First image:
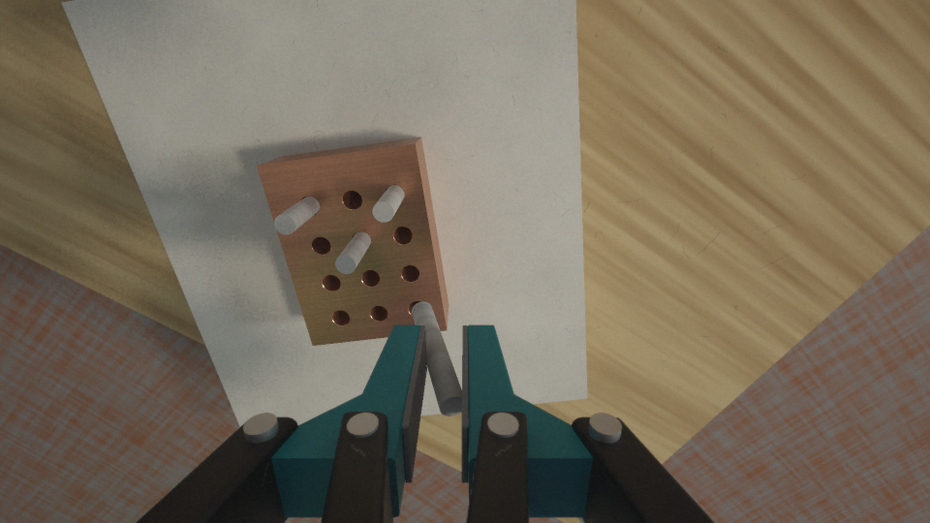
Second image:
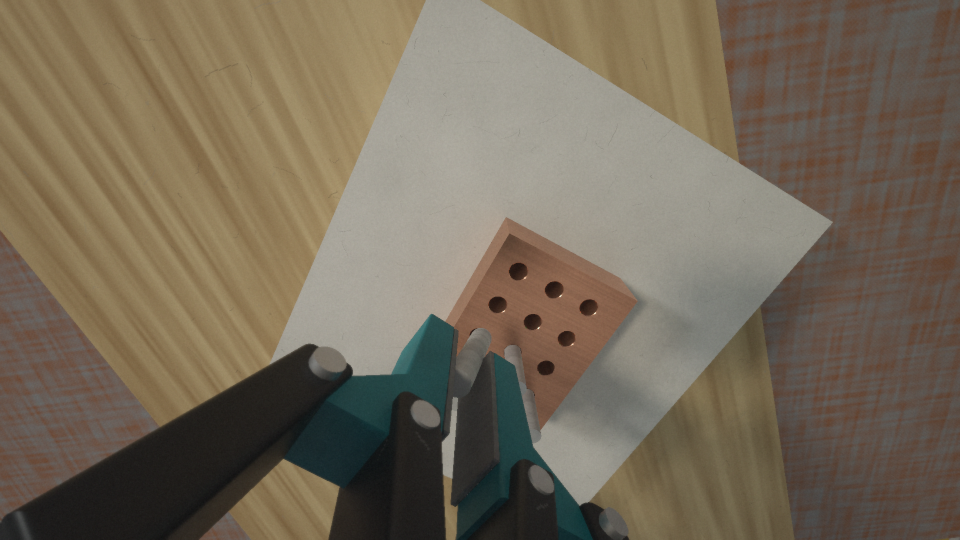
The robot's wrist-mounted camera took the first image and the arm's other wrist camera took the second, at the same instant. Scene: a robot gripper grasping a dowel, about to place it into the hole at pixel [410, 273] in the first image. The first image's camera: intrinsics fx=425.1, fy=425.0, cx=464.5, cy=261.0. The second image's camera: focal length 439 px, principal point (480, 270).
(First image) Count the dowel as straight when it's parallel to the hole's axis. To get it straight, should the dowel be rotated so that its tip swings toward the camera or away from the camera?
Away from the camera
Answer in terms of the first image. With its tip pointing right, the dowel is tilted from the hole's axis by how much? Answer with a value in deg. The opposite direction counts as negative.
-17
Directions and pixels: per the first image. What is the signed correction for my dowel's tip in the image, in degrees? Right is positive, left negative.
17°
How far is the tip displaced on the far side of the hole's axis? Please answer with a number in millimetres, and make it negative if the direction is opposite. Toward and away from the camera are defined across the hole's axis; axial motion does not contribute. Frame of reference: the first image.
-2.2
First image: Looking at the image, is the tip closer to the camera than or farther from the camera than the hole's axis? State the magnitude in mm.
2.2 mm closer
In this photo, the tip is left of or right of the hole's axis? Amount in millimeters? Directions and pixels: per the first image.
5.8 mm right
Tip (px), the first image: (421, 310)
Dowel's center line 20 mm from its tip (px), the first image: (438, 361)
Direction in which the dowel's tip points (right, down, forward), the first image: [-0.27, -0.49, 0.83]
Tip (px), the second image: (481, 338)
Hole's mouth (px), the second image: (497, 305)
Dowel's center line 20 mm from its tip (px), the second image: (468, 361)
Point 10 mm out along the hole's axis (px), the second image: (499, 320)
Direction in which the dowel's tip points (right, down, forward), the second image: [0.14, -0.10, 0.98]
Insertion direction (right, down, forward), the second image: [0.00, -0.37, 0.93]
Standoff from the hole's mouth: 25.5 mm
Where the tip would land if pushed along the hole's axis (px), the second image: (481, 296)
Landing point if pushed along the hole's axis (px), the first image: (429, 272)
